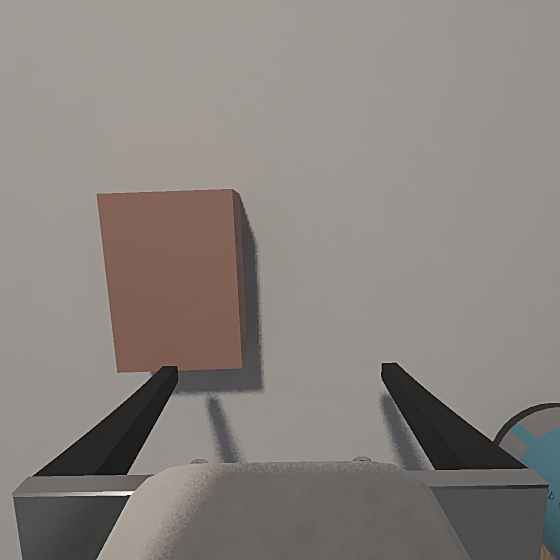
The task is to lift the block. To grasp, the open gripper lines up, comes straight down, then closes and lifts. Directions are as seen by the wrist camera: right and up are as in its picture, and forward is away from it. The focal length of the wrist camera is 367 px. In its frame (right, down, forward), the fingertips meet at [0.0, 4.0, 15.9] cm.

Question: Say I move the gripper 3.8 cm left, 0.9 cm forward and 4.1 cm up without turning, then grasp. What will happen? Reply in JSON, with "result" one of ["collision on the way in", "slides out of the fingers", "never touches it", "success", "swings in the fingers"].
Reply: {"result": "success"}

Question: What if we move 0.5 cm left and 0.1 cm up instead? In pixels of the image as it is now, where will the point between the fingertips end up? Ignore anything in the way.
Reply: [268, 370]

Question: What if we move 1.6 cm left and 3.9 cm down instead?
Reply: [243, 462]
